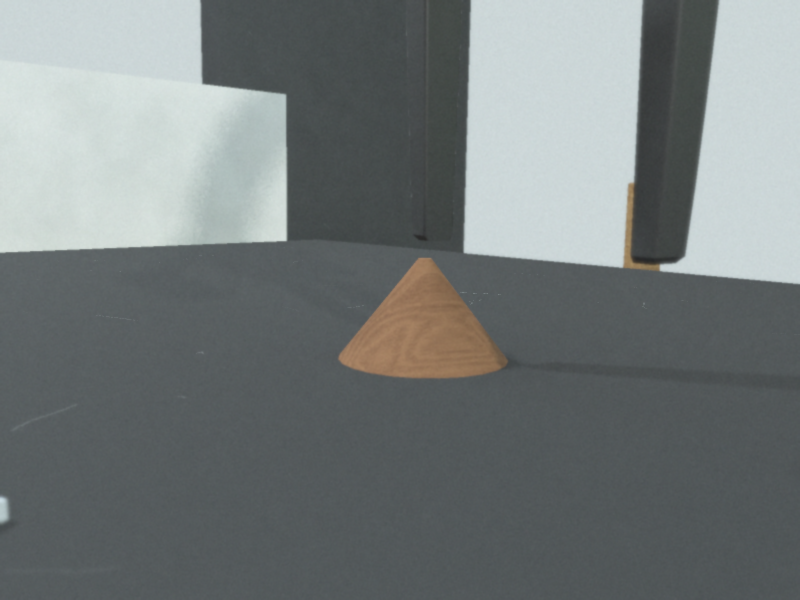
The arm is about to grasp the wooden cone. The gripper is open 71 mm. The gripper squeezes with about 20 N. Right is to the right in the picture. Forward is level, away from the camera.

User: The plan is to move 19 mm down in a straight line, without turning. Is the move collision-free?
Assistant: No.
